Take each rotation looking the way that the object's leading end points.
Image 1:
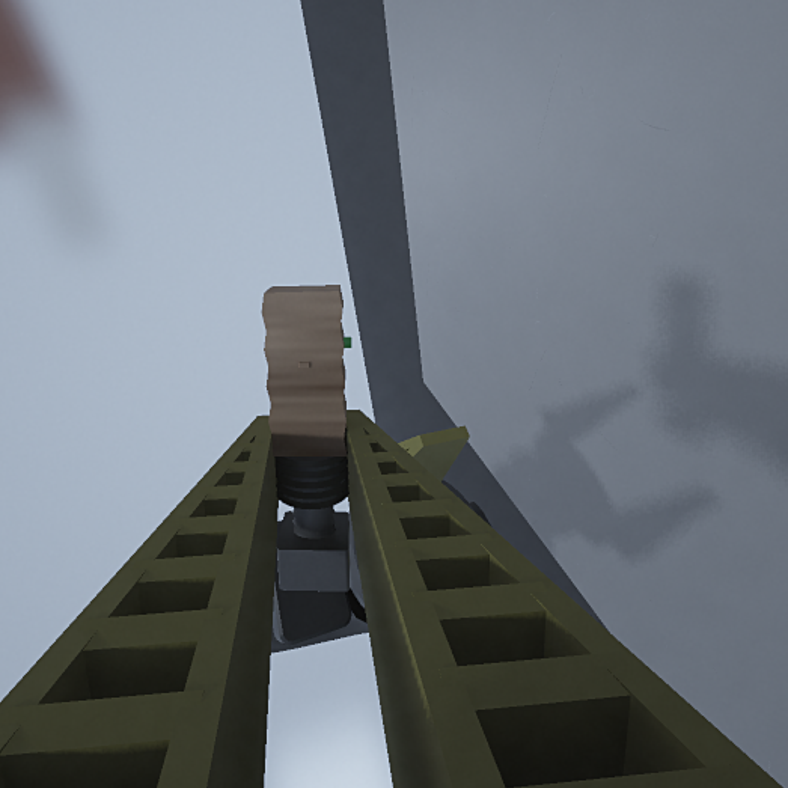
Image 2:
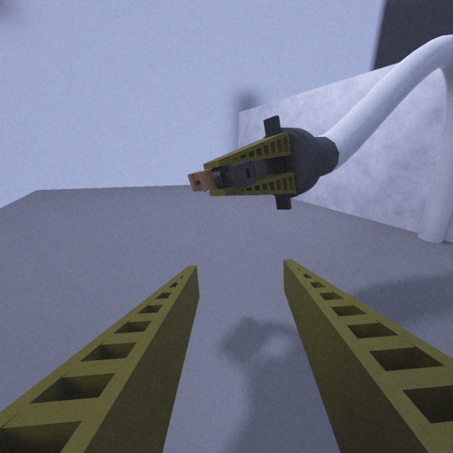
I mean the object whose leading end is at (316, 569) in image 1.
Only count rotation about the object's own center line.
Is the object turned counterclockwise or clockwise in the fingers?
clockwise
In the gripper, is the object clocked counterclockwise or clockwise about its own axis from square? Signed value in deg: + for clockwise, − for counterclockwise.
+7
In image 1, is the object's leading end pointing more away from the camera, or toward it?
away
